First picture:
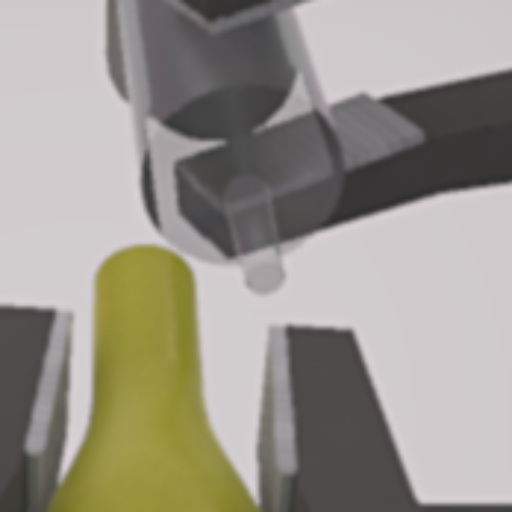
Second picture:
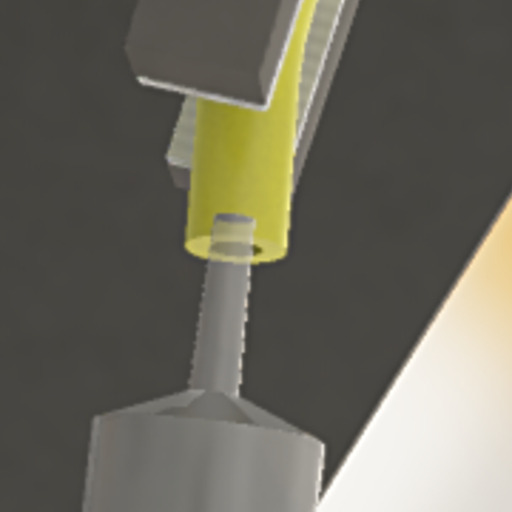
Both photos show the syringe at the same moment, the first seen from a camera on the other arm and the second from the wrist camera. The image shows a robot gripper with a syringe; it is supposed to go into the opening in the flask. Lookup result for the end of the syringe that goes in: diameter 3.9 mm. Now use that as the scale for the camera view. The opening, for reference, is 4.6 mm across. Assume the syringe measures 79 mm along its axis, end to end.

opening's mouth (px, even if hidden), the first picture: x=144, y=287
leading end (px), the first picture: x=265, y=278
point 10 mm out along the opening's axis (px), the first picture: x=142, y=219
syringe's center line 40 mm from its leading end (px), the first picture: x=216, y=64
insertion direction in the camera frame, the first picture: [-0.01, 0.64, -0.77]
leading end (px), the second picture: x=234, y=218
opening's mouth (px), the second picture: x=235, y=249
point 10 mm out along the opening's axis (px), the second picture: x=226, y=368
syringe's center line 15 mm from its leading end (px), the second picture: x=211, y=412
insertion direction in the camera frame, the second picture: [0.08, -1.00, 0.03]
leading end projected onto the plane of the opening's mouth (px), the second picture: x=234, y=215
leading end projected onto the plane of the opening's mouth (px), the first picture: x=265, y=280
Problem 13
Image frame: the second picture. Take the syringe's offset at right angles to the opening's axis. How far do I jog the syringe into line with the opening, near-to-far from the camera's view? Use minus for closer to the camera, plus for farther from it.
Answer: +9.6 mm
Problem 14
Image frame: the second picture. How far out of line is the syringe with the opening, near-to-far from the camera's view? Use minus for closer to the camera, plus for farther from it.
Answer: -9.6 mm
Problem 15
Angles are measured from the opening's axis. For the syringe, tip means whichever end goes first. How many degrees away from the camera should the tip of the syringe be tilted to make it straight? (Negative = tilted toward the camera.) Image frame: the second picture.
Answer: 3°
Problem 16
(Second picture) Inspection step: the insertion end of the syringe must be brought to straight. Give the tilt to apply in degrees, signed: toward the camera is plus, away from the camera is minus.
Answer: -3°
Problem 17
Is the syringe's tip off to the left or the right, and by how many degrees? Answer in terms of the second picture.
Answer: The right, 2°
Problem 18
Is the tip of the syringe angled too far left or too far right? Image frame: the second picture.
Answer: Too far right
